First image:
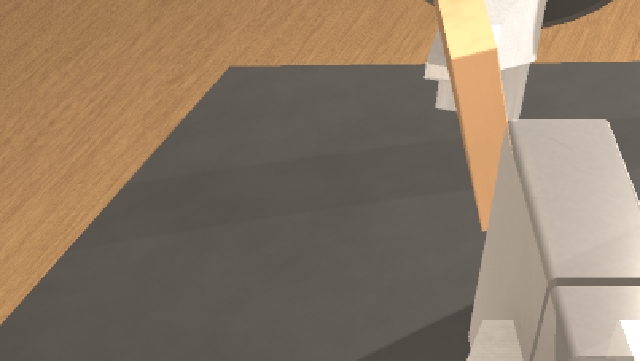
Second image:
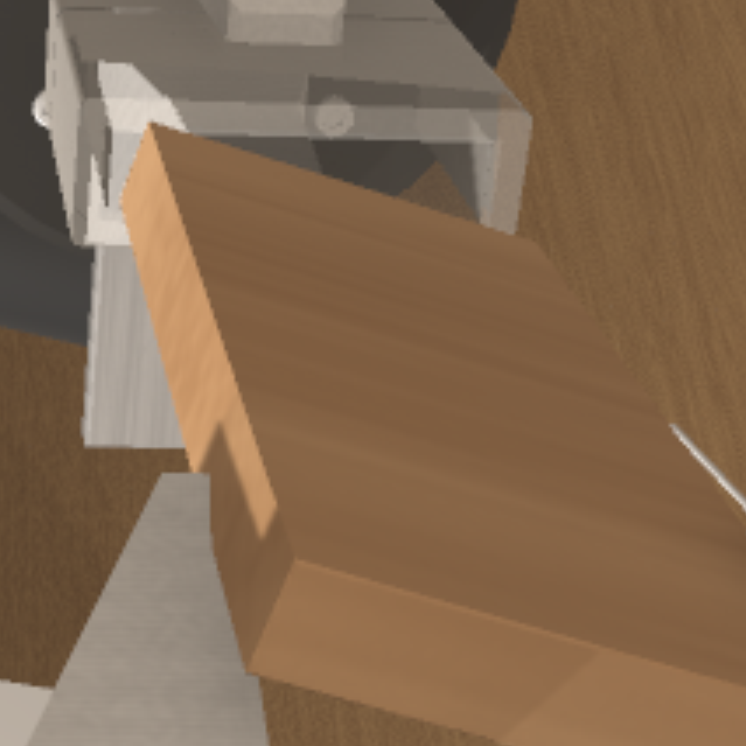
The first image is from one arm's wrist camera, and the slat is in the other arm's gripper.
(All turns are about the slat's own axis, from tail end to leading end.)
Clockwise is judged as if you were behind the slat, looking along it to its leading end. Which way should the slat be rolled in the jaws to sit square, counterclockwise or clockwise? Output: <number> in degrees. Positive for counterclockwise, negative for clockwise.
16

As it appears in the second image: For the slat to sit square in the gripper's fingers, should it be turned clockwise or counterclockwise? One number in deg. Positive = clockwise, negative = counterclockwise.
-16

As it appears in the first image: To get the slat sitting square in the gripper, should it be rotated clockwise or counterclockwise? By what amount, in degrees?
clockwise, 16°

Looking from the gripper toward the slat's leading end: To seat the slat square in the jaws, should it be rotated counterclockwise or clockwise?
counterclockwise
